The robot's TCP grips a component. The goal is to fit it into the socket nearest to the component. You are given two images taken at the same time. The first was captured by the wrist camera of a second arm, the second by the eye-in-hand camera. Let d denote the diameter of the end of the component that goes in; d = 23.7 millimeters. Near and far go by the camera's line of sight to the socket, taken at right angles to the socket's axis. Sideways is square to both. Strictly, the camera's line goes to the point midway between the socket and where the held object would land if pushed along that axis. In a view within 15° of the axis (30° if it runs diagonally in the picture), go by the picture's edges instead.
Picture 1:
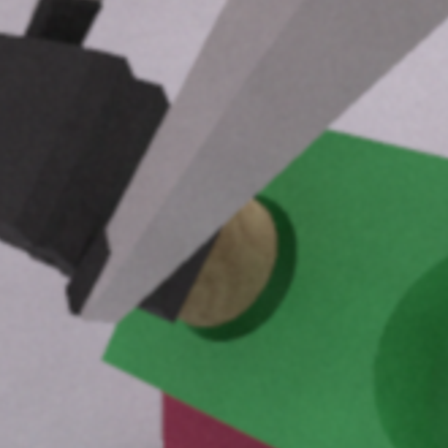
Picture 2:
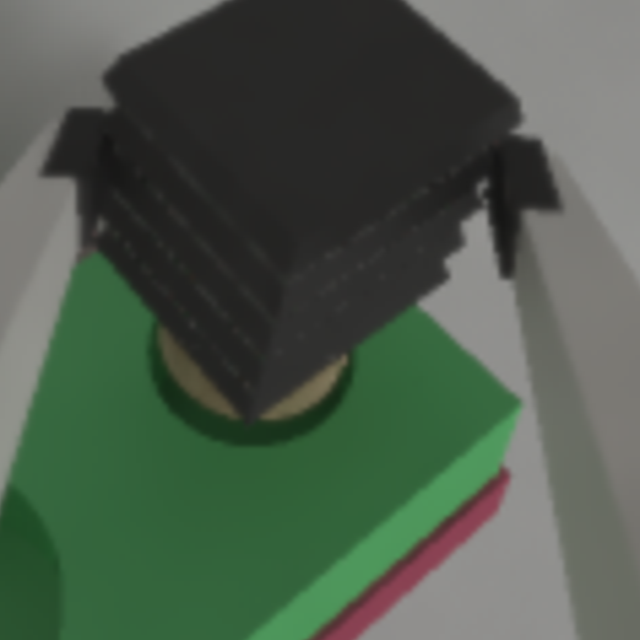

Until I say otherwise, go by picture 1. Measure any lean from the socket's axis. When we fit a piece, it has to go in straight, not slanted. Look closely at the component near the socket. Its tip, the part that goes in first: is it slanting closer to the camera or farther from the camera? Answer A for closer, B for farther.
A
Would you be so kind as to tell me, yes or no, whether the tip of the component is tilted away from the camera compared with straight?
No
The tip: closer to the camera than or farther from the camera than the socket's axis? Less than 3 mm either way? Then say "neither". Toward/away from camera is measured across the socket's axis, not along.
neither
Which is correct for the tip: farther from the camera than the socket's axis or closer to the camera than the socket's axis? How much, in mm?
0.2 mm farther
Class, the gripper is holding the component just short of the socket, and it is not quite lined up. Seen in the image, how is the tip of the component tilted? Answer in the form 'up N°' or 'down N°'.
down 4°
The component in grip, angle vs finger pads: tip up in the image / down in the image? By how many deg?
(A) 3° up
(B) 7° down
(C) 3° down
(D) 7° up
B
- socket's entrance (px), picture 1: (232, 267)
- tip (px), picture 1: (222, 264)
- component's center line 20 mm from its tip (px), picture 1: (147, 216)
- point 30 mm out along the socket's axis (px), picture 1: (120, 211)
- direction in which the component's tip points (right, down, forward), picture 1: [0.67, 0.27, 0.69]
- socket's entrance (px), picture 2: (251, 349)
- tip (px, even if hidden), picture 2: (251, 337)
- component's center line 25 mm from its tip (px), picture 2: (279, 229)
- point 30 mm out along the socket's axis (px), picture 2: (254, 216)
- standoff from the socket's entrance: 2.5 mm
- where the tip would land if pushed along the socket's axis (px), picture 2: (251, 347)
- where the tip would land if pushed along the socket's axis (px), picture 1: (231, 268)
